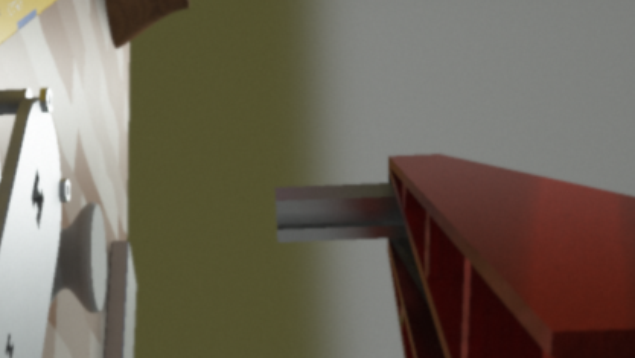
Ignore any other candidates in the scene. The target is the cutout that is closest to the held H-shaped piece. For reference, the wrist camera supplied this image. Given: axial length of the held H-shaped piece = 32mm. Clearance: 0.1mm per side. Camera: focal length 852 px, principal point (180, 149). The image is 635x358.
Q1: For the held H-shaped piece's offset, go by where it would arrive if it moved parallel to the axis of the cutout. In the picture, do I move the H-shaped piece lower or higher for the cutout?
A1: Move it higher in the picture.
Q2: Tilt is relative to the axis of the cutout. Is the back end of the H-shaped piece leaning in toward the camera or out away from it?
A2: toward
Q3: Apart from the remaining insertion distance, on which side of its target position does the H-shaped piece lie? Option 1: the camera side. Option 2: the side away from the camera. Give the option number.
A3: 1
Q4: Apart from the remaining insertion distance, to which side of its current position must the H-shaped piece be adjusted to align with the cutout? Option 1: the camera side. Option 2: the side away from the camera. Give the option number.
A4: 2
